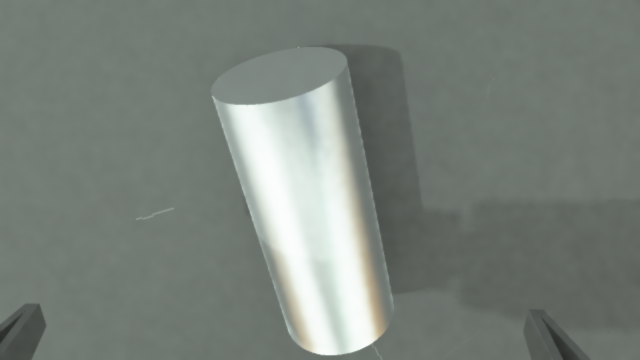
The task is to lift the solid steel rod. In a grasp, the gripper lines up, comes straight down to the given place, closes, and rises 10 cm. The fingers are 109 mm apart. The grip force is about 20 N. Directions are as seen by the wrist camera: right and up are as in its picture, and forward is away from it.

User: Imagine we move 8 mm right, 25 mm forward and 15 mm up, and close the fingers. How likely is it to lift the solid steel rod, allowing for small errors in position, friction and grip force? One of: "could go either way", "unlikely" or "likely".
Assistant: unlikely

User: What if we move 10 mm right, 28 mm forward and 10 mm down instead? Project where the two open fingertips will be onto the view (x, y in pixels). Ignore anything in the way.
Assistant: (124, 329) and (526, 334)

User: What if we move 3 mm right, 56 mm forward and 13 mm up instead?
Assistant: (133, 235) and (475, 239)
